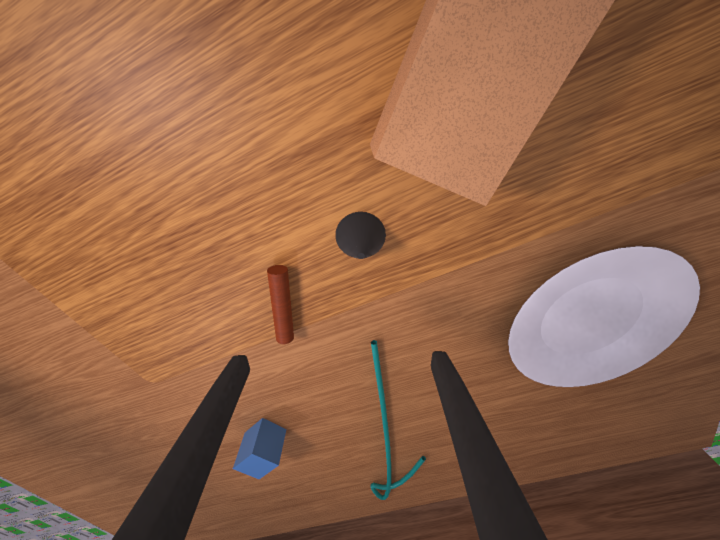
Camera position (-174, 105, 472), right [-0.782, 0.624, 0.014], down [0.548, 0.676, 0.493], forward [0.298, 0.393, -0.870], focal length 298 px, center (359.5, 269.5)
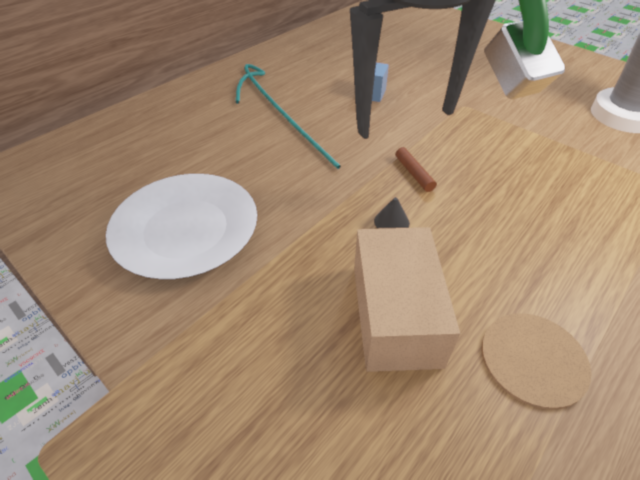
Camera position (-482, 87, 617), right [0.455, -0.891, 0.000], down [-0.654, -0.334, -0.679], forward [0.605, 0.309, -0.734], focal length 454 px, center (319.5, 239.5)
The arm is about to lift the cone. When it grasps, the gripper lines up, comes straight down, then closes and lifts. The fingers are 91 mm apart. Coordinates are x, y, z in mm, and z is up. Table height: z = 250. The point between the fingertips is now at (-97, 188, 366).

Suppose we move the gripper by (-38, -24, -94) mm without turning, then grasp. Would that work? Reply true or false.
false

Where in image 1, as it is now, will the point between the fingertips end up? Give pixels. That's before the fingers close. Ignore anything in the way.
(364, 215)

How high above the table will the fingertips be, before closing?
22 mm
